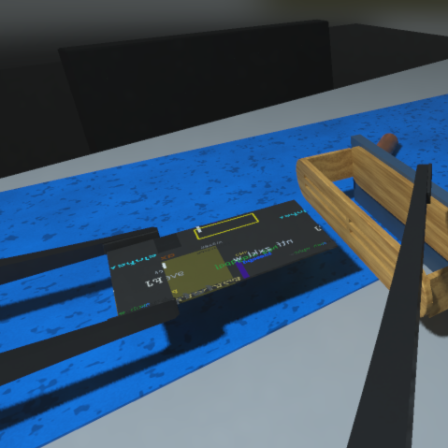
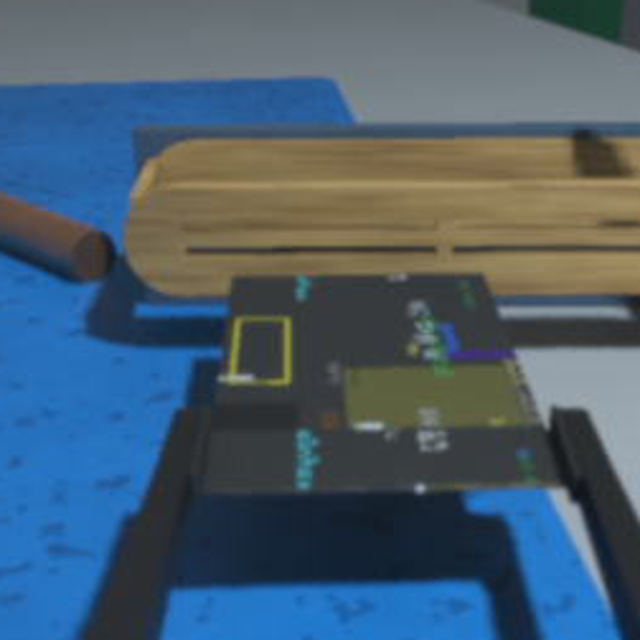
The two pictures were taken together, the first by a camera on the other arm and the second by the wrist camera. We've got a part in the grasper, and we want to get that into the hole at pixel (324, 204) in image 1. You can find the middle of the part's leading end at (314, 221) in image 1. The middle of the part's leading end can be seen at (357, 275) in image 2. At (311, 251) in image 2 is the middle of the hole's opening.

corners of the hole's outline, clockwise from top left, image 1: (304, 183), (346, 225), (346, 229), (305, 186)
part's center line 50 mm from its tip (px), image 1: (208, 254)
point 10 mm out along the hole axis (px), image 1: (305, 209)
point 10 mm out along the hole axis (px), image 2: (310, 268)
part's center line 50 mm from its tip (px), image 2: (371, 380)
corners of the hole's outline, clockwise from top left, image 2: (185, 247), (436, 245), (435, 255), (186, 257)
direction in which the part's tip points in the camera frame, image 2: [-0.04, -0.48, 0.88]
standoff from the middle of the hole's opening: 10 mm
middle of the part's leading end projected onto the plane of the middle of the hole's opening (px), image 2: (356, 260)
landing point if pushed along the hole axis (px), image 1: (332, 215)
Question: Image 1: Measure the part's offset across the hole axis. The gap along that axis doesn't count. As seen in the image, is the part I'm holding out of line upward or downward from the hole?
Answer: downward
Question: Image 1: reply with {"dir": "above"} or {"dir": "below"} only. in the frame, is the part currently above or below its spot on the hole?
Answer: {"dir": "below"}
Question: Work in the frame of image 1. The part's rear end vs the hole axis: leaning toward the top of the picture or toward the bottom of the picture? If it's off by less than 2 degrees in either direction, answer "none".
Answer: none
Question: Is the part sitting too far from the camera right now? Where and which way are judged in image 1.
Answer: No
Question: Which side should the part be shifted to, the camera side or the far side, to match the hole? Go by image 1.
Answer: The far side, 8 mm.
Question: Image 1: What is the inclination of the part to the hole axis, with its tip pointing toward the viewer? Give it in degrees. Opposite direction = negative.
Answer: -1.1
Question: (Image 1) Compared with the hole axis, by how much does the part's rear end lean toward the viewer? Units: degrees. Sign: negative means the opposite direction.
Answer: 1.1
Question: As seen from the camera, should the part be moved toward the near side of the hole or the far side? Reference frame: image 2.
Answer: near
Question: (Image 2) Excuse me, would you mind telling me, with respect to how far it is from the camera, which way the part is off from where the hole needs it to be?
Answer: Too far from the camera
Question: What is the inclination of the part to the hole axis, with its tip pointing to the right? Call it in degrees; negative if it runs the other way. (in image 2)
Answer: -1.4
